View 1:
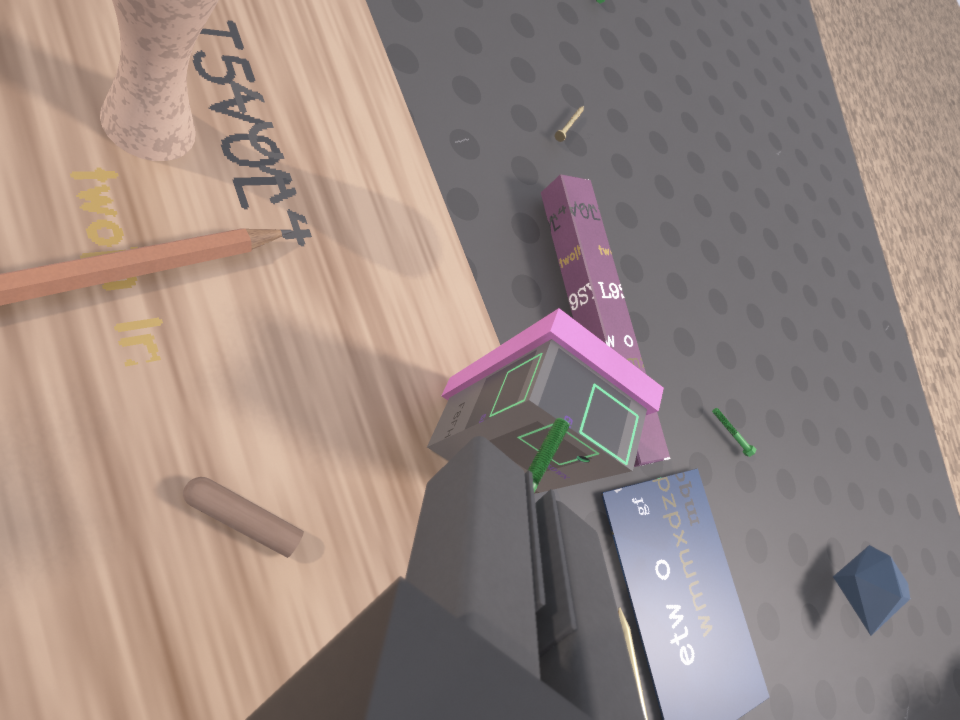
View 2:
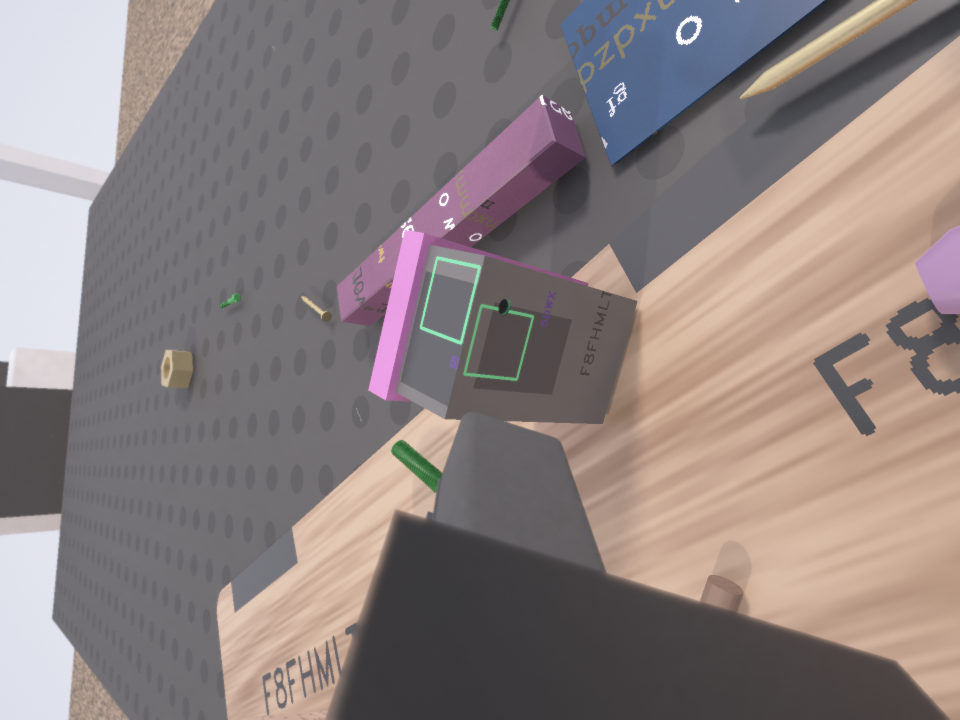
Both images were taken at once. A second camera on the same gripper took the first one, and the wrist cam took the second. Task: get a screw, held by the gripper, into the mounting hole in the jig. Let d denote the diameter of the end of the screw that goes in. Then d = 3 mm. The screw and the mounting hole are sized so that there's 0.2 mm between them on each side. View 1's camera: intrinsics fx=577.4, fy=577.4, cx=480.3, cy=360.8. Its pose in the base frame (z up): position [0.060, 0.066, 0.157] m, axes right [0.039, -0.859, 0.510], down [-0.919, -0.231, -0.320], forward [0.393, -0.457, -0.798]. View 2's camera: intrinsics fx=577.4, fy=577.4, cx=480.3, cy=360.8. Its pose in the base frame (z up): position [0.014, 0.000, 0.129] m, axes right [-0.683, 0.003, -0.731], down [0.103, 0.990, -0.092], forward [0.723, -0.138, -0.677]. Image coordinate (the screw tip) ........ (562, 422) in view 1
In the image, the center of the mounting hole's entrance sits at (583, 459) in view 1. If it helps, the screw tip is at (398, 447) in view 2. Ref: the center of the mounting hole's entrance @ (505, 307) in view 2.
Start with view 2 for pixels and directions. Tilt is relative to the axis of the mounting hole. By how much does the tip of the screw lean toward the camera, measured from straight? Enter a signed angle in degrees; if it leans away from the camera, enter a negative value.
6°
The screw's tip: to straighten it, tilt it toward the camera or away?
Away, by 6°.
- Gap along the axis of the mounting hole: 12.1 mm
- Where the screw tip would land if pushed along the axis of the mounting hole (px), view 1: (578, 372)
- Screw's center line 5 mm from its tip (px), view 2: (416, 463)
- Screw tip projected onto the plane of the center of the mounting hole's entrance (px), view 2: (361, 422)
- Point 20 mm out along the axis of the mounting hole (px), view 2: (580, 328)
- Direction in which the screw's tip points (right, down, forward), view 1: [0.49, -0.71, 0.50]
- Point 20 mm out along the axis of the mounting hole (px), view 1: (561, 534)
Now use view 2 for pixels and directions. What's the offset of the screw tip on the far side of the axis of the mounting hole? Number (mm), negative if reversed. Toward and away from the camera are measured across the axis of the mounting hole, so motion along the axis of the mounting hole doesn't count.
-20.7
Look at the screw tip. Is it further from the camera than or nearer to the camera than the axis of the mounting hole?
Nearer
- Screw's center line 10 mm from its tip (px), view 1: (539, 465)
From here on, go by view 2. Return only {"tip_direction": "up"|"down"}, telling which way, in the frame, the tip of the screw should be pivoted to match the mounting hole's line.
{"tip_direction": "down"}
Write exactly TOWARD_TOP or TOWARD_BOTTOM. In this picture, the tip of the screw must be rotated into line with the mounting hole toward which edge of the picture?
TOWARD_BOTTOM
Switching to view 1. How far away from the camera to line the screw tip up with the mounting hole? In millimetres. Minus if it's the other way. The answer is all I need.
36.5
